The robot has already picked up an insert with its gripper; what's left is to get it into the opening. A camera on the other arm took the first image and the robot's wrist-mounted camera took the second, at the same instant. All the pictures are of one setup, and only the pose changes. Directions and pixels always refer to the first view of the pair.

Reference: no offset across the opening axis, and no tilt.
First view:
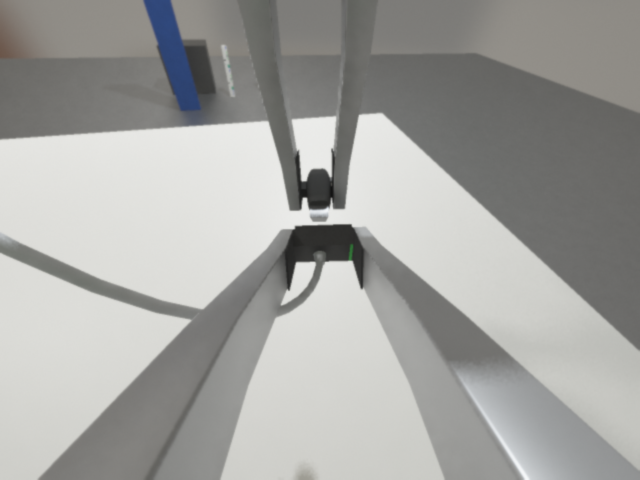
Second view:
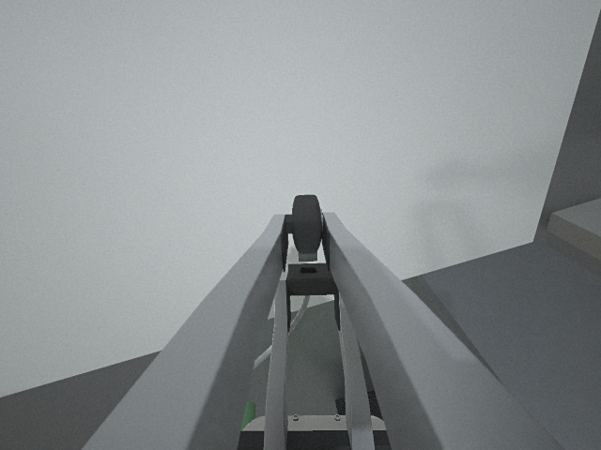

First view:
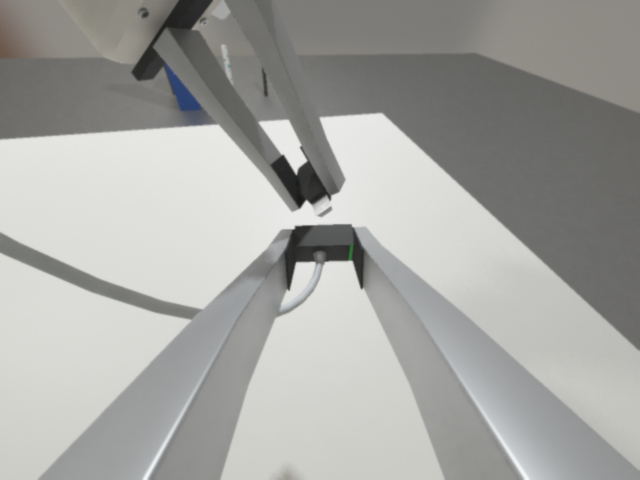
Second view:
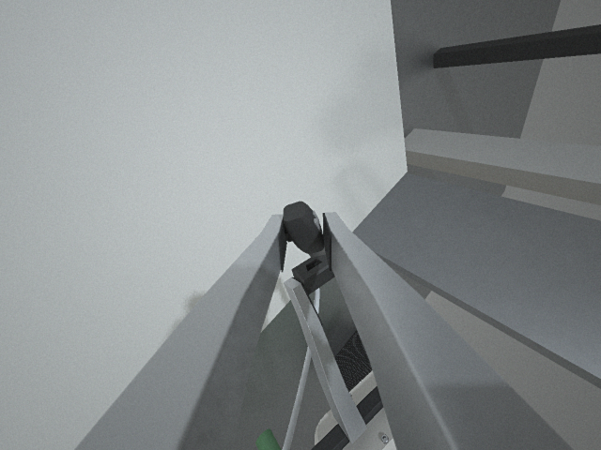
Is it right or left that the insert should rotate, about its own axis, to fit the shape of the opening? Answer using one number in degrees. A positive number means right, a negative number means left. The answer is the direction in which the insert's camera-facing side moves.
32.8

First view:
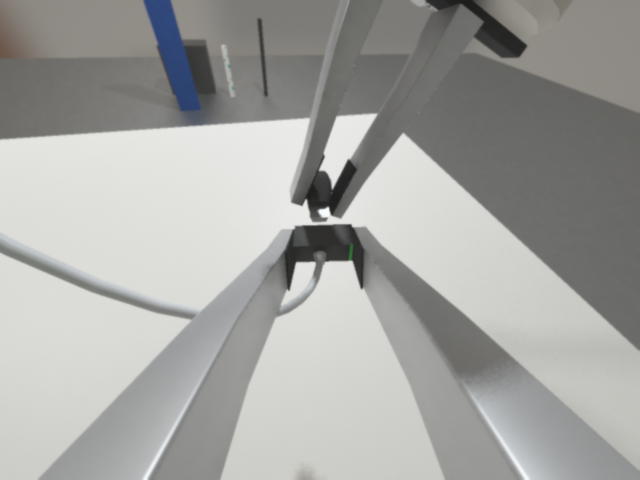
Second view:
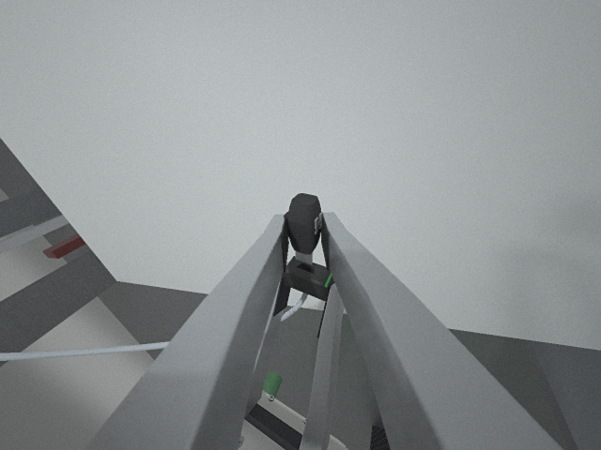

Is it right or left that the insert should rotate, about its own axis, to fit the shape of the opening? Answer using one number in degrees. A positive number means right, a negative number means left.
-0.3
